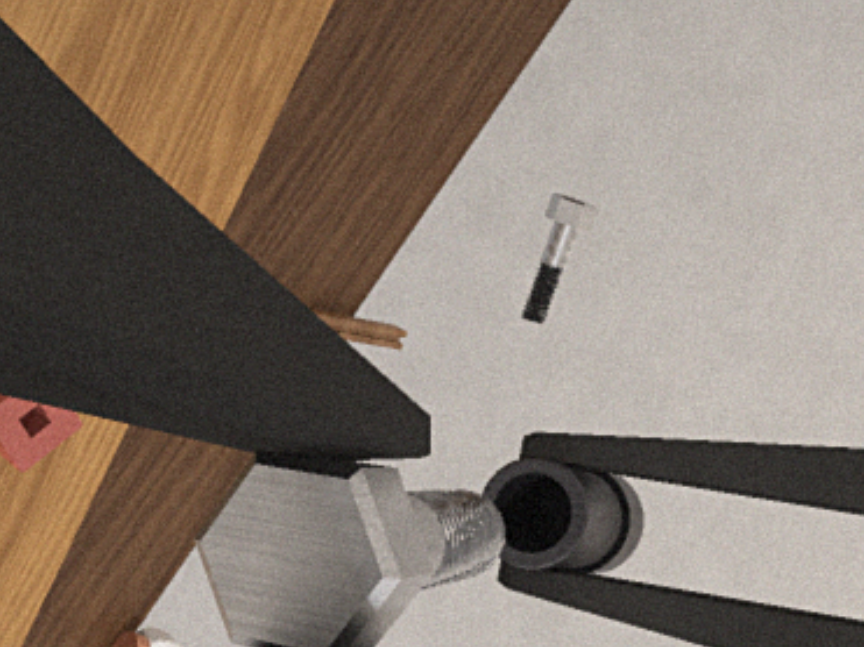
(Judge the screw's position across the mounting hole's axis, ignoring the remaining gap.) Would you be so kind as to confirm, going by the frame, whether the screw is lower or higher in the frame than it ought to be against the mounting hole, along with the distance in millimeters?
Lower, 3.7 mm

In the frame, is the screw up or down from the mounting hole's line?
It's down from the line in the frame.

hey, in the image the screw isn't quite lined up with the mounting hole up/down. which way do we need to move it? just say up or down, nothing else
up

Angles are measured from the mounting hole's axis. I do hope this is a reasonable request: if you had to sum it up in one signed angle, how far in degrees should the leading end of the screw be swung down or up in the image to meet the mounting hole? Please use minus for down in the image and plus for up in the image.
-3°

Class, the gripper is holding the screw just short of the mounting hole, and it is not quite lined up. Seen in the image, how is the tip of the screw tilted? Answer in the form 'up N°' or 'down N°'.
up 3°

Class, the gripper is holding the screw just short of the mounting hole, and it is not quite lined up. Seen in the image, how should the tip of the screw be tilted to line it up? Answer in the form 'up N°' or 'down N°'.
down 3°

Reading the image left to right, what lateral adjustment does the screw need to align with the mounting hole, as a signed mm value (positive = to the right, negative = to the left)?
+2.4 mm

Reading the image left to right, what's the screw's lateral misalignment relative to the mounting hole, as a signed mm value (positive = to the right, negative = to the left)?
-2.4 mm
